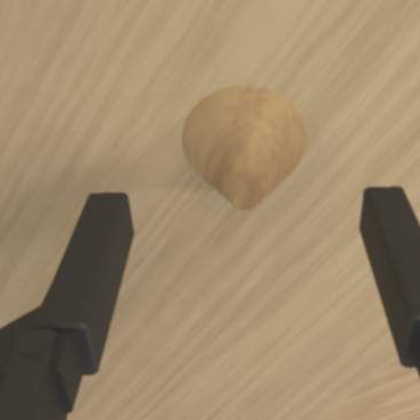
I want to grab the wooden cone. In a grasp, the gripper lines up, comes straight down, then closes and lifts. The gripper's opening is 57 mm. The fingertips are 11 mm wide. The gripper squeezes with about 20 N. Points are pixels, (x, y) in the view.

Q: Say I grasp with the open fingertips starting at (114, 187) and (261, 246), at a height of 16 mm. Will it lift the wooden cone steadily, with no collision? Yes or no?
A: No
